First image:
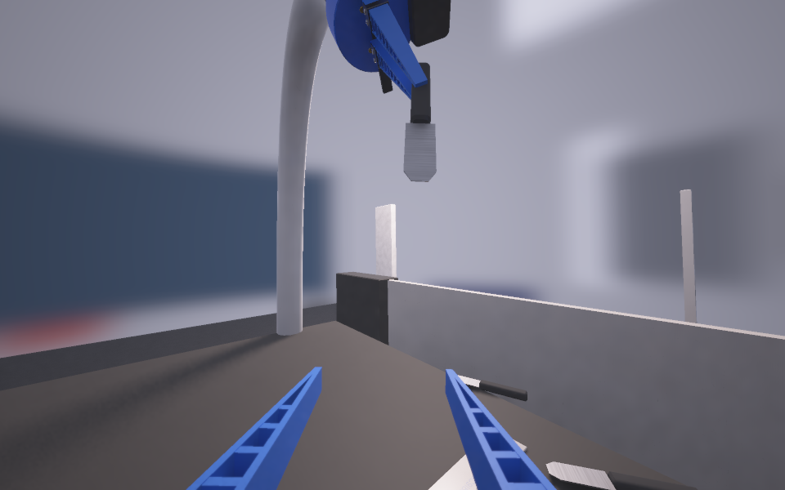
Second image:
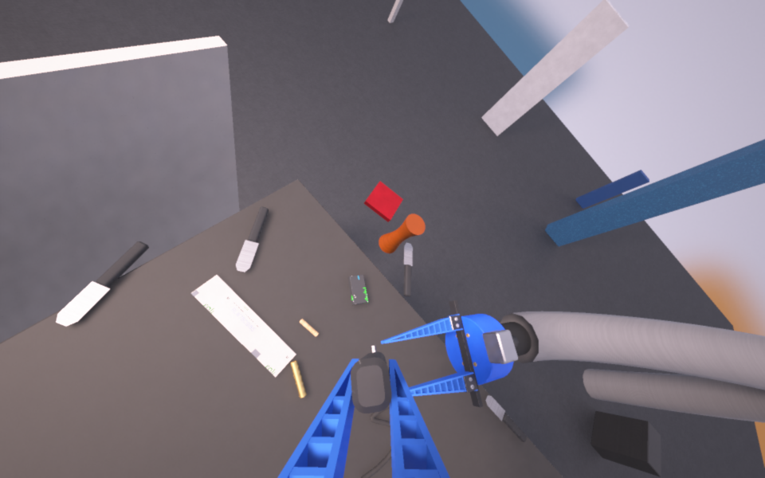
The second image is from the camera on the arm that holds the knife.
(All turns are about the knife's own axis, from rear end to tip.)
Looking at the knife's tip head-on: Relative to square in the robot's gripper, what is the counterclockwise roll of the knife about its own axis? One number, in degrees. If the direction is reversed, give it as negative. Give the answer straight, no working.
-9
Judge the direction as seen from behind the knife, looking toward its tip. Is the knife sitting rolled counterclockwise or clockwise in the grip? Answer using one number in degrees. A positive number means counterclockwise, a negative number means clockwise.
9
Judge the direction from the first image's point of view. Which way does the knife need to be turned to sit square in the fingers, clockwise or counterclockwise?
Counterclockwise
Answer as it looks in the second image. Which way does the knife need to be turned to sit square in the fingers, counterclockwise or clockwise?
Clockwise
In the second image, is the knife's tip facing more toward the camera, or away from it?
Away
